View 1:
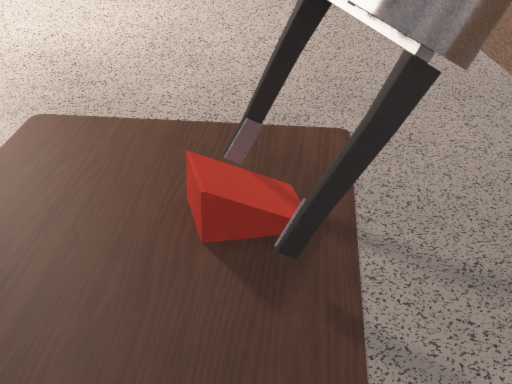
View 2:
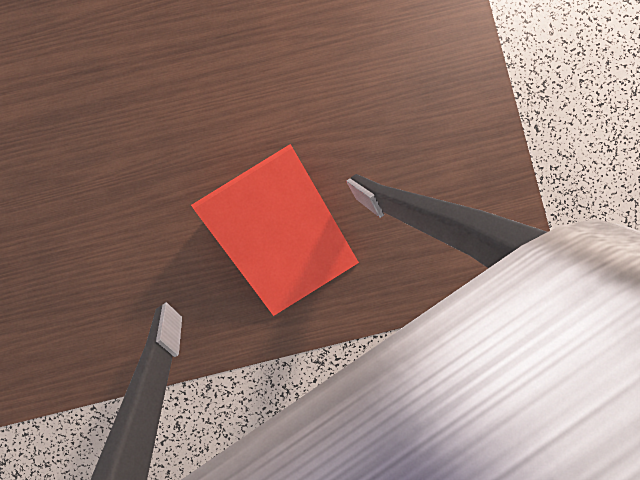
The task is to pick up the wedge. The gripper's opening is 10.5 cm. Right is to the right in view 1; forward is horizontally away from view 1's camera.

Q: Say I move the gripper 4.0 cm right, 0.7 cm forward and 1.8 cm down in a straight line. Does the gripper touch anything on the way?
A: Yes.
